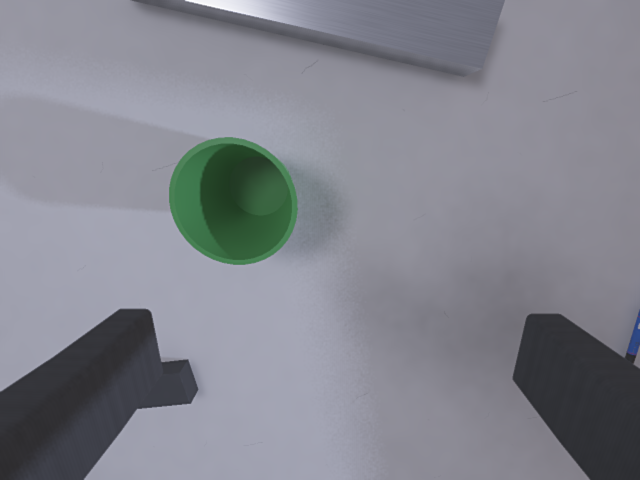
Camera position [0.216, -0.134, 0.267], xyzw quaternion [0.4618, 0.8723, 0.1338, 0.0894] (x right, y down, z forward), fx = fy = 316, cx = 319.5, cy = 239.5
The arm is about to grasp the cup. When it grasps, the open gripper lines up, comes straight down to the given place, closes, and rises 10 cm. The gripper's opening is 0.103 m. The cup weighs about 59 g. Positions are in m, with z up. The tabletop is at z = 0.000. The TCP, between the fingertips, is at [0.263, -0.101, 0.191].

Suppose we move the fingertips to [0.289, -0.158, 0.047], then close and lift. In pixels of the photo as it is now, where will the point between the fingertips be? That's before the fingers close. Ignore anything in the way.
[246, 204]

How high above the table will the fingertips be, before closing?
0.047 m

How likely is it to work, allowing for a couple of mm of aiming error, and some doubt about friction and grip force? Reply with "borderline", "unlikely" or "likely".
likely

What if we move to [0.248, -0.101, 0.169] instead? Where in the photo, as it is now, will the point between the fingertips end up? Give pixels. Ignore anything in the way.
[359, 274]
